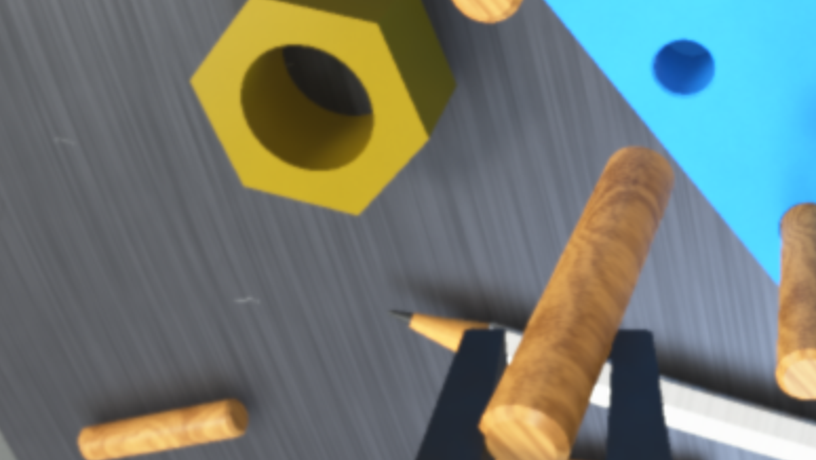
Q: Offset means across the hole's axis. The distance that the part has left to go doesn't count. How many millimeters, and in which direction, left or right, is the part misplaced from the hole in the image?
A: 2.8 mm, left

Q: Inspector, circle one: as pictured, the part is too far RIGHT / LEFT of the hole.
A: Left

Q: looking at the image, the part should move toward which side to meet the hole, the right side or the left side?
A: the right side

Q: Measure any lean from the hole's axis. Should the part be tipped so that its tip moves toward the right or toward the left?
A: Its tip should move toward the left.

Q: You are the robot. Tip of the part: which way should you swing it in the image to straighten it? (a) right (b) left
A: b

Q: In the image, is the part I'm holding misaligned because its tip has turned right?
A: Yes
